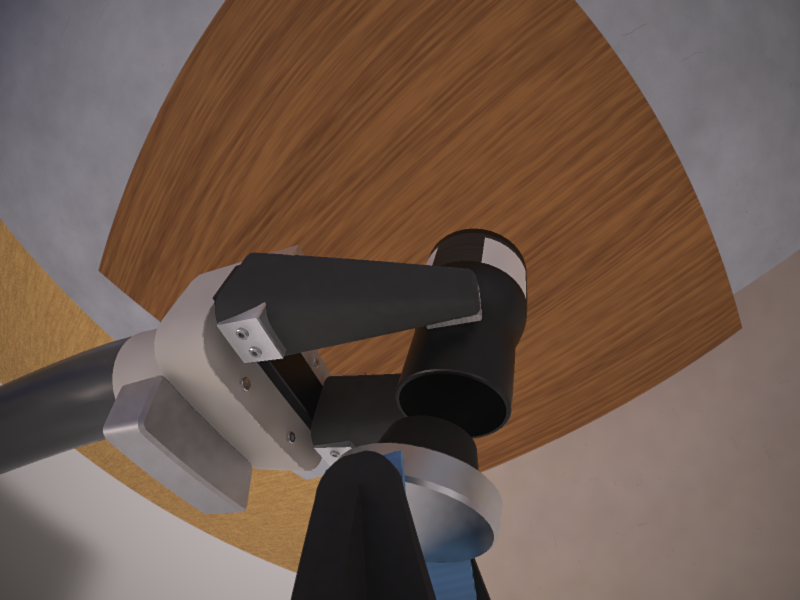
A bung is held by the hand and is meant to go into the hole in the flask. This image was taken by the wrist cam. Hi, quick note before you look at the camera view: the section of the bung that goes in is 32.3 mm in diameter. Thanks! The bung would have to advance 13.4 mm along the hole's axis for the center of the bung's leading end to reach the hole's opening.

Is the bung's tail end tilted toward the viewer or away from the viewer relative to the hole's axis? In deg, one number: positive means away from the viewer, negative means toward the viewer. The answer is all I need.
-9
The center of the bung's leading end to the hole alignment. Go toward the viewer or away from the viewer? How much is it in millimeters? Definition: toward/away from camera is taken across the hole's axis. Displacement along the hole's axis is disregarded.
toward, 2.4 mm
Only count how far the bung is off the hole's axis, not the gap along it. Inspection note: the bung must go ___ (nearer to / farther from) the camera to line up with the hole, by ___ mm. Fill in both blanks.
Nearer to, 2.4 mm
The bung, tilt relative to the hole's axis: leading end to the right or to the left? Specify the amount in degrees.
right, 2°
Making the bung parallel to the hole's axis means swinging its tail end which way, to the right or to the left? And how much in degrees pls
right, 2°
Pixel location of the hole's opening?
(452, 408)
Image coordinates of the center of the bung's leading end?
(430, 447)
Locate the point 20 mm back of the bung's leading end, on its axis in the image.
(413, 504)
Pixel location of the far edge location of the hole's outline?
(445, 435)
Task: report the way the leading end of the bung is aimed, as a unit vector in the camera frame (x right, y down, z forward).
[0.27, -0.49, 0.83]
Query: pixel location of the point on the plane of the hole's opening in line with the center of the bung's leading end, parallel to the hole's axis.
(439, 410)
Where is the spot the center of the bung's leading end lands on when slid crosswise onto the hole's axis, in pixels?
(444, 446)
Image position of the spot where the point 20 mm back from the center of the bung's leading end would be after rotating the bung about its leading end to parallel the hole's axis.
(415, 510)
